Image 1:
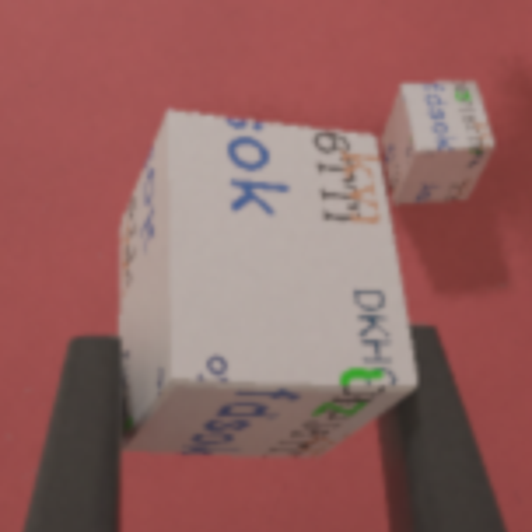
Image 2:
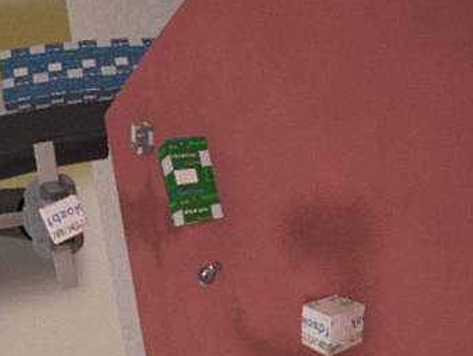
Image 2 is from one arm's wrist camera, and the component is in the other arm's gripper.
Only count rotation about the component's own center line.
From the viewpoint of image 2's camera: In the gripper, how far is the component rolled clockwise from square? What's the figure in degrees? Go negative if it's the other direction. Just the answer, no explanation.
-13.0
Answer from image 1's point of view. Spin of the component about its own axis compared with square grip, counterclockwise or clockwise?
clockwise
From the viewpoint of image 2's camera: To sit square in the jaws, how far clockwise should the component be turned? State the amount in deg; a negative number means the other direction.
13.0
